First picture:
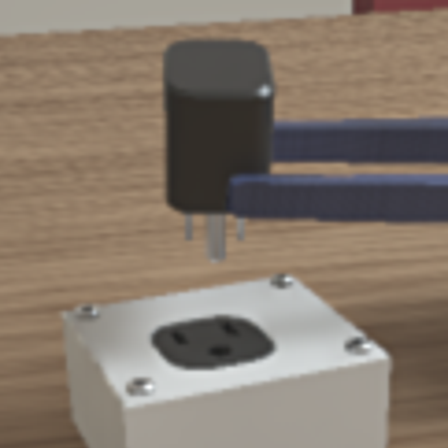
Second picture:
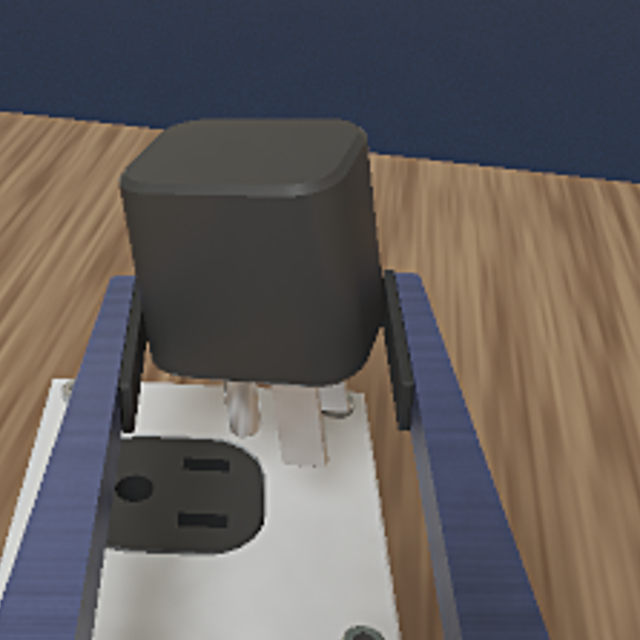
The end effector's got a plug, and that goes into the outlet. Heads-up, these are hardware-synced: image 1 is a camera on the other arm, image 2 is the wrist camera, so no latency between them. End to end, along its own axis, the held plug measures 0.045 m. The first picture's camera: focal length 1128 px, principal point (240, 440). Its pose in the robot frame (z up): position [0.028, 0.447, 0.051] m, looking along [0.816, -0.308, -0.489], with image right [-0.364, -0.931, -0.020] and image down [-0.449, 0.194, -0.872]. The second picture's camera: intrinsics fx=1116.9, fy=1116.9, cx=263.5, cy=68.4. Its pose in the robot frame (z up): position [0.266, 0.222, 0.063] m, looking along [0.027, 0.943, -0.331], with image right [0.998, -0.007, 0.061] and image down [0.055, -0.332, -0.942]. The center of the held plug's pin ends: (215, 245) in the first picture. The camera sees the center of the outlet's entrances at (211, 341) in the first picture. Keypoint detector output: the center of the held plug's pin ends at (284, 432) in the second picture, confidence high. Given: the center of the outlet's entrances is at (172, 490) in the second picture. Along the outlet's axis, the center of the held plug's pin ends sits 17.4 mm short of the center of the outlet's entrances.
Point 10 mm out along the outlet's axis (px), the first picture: (210, 302)
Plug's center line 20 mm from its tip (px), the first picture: (216, 170)
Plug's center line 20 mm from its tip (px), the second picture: (266, 313)
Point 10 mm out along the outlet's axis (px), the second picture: (174, 437)
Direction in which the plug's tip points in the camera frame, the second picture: [0.13, 0.94, 0.31]
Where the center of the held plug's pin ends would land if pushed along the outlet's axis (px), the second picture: (276, 528)
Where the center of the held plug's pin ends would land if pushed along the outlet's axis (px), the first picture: (217, 312)

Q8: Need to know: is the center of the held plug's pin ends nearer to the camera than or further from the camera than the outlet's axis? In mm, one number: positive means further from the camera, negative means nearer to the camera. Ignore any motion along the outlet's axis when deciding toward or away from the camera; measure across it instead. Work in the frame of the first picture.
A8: 18

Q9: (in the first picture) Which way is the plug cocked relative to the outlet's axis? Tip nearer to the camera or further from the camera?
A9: Further

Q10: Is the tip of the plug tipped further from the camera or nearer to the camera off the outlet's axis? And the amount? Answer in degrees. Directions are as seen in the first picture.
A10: 11° further

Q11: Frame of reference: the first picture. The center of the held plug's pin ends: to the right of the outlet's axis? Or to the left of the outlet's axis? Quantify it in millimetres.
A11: 2 mm right

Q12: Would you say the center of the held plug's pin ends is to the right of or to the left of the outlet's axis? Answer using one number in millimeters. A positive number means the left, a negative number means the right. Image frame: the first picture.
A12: -2

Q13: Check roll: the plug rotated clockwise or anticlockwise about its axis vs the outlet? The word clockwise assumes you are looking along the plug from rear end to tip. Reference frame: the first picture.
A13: Clockwise

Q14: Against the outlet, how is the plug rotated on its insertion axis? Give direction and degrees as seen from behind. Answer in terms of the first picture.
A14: Clockwise 18°

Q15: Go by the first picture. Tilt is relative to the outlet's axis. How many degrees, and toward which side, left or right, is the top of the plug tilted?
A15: 2 degrees, right

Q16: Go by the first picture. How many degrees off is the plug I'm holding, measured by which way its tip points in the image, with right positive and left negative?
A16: -2°

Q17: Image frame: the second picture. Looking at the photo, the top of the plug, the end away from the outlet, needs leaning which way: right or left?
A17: right

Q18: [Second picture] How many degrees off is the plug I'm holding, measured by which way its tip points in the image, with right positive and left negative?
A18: 11°
